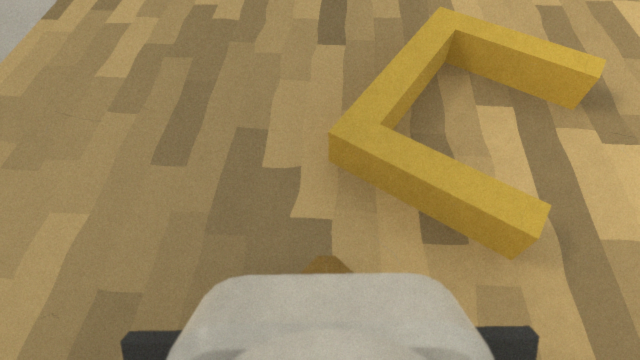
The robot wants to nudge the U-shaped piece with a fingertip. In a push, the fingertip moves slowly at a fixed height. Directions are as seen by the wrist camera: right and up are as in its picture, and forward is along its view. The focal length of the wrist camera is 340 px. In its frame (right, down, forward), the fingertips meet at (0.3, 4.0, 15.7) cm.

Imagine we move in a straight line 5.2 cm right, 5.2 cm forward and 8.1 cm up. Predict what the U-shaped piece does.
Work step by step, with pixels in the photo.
The push goes from (326, 267) to (408, 113).
In the photo, it goes mostly up.
The center of mass is at (446, 100).
The push's line passes left of the center of mass.
Pushing up, left of the center of mass, turns it clockwise.
Answer: It slides, and turns clockwise by about 10° (seen from above).
